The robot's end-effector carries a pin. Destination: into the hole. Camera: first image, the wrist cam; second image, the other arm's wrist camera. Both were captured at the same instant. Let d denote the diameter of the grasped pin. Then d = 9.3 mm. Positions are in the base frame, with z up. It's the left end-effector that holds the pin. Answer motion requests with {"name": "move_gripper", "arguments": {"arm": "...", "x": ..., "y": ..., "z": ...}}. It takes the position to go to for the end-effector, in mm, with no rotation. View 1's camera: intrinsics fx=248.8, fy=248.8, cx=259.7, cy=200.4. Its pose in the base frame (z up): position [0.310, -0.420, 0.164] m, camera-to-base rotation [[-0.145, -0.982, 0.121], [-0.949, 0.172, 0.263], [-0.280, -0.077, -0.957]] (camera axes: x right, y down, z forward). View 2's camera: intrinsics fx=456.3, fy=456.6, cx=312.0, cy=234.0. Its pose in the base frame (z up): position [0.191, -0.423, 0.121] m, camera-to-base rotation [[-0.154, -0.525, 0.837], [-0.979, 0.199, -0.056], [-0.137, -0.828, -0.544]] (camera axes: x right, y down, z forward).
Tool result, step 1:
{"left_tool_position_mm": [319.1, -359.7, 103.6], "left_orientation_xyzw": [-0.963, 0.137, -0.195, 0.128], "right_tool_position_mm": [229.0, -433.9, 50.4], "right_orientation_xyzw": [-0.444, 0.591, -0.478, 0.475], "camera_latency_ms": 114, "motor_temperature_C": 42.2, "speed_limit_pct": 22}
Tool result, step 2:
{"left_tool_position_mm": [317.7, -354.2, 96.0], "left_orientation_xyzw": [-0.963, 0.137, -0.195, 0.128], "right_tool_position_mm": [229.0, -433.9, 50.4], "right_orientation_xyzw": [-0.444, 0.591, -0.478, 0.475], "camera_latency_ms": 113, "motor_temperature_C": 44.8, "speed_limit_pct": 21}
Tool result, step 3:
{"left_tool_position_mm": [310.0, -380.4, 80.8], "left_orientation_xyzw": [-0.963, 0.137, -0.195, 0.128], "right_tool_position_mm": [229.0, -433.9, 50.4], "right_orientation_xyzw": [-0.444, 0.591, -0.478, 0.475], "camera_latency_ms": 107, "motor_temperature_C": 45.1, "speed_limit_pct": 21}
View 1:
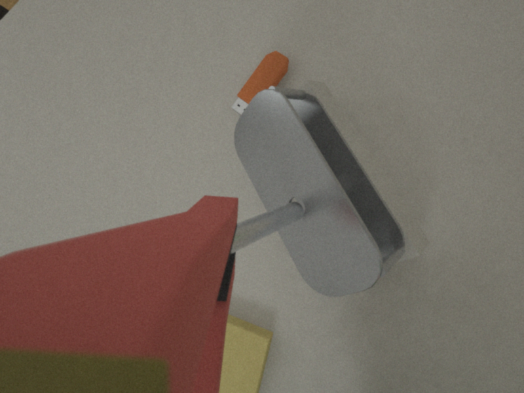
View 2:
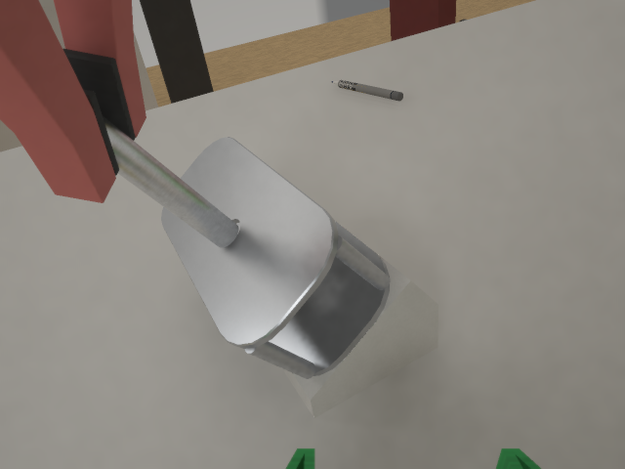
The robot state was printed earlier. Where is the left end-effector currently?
[310.0, -380.4, 80.8]
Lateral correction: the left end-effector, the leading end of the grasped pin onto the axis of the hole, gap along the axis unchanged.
{"name": "move_gripper", "arguments": {"arm": "left", "x": 311.7, "y": -380.7, "z": 81.4}}
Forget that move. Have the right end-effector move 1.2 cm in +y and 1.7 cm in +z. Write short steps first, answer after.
Now at [229.0, -433.9, 50.4]
Move by [0.0, 12.0, 17.0]
x: 229.0 + 0.0 = 229.0
y: -433.9 + 12.0 = -421.9
z: 50.4 + 17.0 = 67.4
Answer: {"name": "move_gripper", "arguments": {"arm": "right", "x": 229.0, "y": -421.9, "z": 67.4}}
